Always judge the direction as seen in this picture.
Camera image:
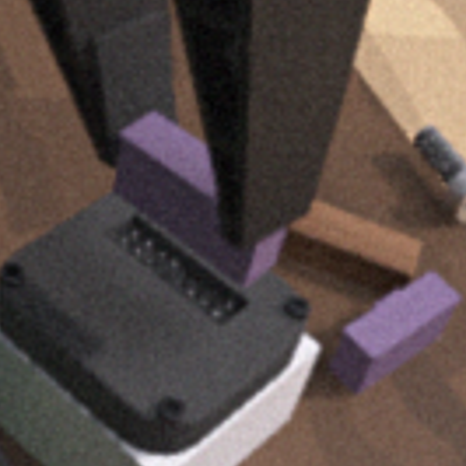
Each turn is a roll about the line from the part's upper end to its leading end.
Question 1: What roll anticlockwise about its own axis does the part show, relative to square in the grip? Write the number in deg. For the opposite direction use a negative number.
14
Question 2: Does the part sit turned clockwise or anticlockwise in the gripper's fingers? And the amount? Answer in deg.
14 degrees anticlockwise
